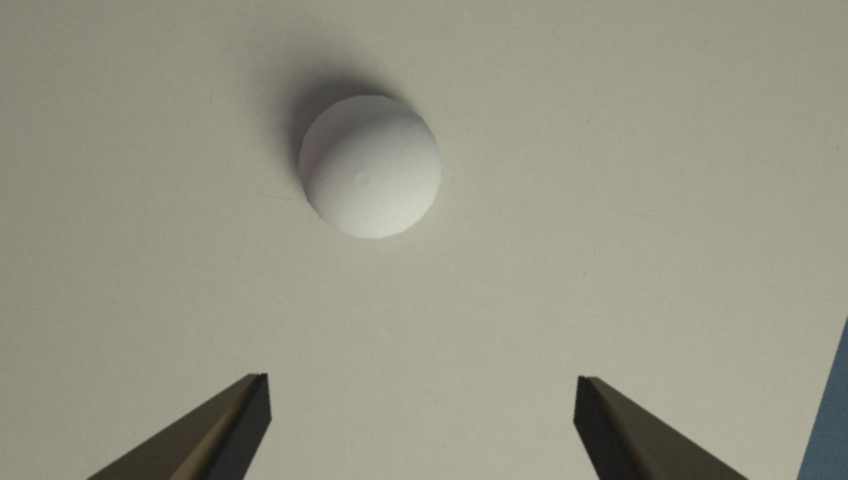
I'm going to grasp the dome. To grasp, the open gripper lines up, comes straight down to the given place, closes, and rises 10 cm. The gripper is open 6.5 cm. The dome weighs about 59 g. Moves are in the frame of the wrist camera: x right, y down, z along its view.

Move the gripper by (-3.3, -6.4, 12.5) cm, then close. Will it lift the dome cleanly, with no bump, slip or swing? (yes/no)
no

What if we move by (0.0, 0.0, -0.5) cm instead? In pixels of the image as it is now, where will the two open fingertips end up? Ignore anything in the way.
(262, 404) and (582, 407)

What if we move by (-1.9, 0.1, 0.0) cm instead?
(180, 399) and (484, 401)
